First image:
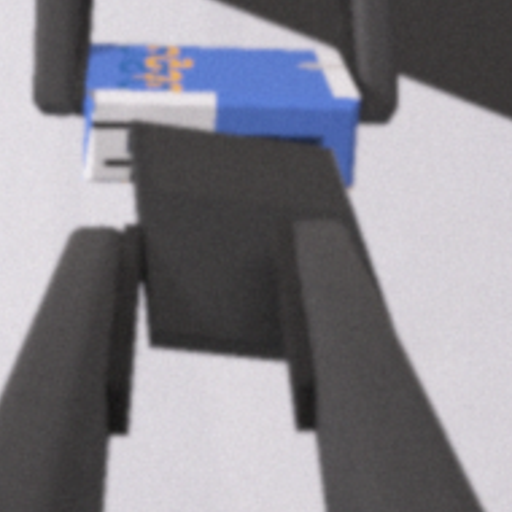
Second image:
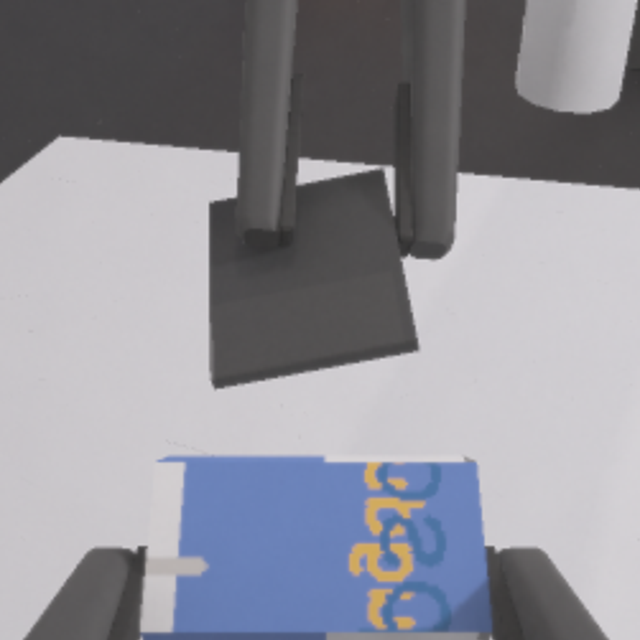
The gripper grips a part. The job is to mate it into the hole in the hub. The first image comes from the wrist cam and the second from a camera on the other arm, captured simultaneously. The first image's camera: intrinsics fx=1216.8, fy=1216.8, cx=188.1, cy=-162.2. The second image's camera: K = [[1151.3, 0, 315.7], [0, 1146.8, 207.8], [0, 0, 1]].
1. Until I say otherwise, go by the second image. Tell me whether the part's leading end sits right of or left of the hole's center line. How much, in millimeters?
0 mm
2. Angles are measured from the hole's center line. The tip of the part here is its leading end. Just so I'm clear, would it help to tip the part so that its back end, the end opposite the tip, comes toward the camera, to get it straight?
Yes
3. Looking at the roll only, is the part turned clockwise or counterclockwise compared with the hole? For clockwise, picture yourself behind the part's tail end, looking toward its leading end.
clockwise
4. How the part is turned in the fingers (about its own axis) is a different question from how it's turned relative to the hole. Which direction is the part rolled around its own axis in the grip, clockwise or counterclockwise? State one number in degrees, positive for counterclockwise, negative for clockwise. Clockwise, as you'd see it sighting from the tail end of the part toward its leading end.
-15.6
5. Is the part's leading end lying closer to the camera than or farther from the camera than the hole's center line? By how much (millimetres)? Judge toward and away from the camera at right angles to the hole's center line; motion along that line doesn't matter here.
5 mm closer
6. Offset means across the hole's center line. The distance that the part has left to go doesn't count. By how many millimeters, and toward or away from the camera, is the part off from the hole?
5 mm toward the camera.
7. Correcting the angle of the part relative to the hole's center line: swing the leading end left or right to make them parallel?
left
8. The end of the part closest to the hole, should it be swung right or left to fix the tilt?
It should be swung left.
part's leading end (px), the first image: (231, 140)
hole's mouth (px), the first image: (225, 144)
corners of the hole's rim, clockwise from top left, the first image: (126, 131), (324, 136), (322, 157), (125, 151)
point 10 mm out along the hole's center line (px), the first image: (231, 179)
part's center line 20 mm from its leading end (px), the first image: (258, 262)
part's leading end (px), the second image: (315, 365)
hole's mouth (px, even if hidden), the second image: (312, 475)
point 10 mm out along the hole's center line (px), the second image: (312, 395)
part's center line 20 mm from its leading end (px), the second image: (303, 249)
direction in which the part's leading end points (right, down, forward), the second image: [0.08, 0.64, -0.77]
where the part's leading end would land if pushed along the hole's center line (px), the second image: (314, 455)
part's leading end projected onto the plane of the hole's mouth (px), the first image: (224, 104)
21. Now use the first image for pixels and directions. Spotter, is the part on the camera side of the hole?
Yes
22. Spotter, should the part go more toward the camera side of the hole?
No
